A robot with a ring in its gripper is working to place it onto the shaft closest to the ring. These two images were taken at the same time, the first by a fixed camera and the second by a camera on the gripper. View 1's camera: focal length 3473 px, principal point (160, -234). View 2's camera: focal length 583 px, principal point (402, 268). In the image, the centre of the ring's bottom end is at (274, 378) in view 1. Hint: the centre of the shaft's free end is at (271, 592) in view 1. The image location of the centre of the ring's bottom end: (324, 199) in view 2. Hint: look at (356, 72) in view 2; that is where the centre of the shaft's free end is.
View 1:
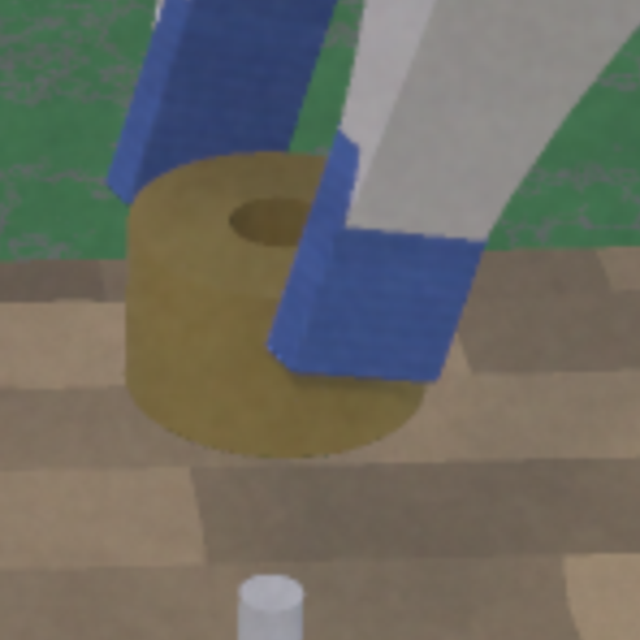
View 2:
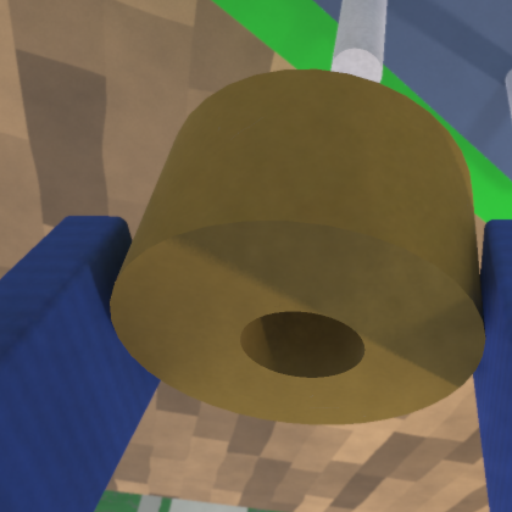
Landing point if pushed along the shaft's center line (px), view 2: (343, 70)
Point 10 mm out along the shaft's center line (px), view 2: (352, 110)
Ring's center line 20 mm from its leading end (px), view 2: (304, 338)
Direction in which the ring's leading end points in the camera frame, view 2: [0.02, -0.77, 0.64]
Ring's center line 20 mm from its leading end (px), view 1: (281, 230)
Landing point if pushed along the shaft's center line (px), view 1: (266, 583)
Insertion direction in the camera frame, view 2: [0.02, -0.77, 0.64]
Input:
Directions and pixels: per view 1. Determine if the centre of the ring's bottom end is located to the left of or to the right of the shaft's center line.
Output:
Left
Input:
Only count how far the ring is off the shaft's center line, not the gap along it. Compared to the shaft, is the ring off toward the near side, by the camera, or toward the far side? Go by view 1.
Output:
Toward the far side, 2 mm.
